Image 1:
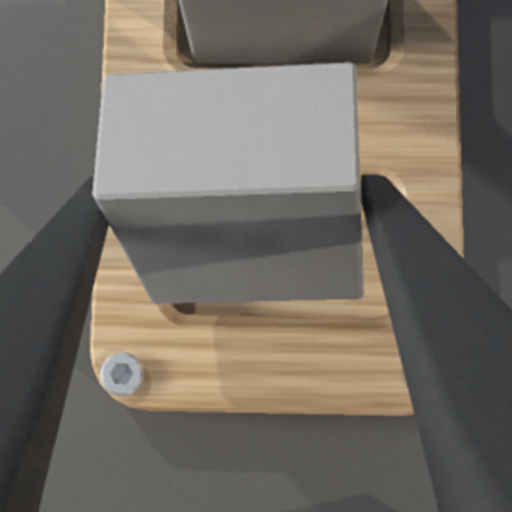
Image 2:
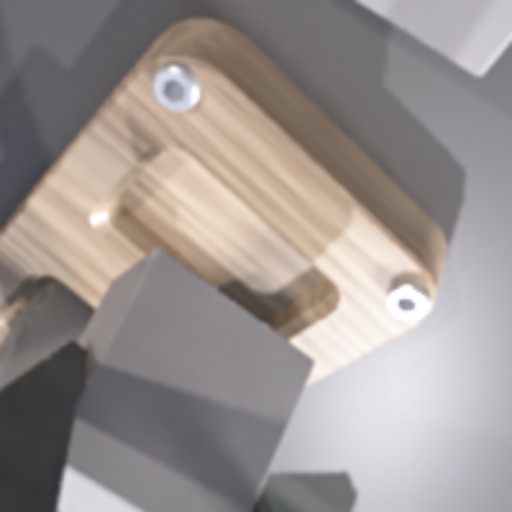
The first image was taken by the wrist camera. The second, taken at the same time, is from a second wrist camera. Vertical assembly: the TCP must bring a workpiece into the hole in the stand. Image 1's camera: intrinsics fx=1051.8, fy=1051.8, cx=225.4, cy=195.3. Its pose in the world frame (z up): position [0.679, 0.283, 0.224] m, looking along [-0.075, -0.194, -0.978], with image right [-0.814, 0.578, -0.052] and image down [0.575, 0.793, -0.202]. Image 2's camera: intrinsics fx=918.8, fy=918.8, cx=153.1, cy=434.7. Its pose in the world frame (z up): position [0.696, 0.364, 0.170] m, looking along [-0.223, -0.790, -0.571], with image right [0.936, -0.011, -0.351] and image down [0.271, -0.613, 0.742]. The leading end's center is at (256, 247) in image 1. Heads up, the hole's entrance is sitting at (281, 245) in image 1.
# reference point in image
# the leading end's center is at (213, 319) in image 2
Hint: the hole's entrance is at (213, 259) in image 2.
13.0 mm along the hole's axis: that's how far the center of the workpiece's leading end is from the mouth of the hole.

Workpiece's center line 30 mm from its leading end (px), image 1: (231, 149)
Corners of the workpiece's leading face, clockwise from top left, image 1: (159, 201), (357, 195), (360, 297), (153, 301)
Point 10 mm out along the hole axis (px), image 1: (281, 234)
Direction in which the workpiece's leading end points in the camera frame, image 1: [0.13, 0.44, 0.89]
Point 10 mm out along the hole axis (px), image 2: (193, 299)
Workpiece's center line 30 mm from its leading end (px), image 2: (132, 486)
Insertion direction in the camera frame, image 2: [0.35, -0.74, 0.57]
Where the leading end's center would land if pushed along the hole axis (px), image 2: (238, 266)
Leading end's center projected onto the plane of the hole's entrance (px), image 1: (258, 260)

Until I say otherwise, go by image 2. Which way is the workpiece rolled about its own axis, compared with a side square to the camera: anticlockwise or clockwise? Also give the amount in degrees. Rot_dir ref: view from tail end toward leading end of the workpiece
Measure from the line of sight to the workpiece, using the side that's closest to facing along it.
Clockwise, 20 degrees

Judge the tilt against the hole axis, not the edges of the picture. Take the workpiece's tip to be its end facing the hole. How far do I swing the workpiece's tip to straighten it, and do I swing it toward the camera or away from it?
15°, away from the camera

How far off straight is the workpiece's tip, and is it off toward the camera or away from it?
15°, toward the camera

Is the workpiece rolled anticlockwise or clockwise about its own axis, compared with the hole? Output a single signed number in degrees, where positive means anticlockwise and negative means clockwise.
1

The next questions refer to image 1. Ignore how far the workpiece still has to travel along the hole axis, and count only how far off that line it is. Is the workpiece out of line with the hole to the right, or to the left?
left

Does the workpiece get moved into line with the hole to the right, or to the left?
right
